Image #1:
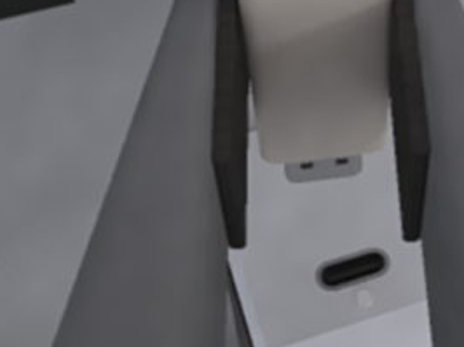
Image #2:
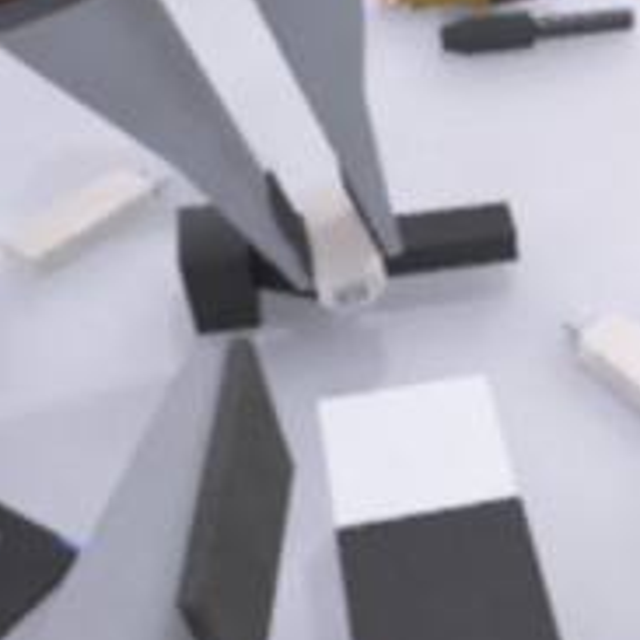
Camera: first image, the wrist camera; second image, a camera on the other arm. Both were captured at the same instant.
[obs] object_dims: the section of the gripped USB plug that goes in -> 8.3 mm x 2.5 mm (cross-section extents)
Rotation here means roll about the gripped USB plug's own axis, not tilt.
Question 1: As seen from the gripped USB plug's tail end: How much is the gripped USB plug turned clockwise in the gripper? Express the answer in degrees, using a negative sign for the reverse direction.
-5

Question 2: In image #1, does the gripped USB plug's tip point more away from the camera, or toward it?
Away

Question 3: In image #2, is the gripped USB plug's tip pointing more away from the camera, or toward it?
Toward
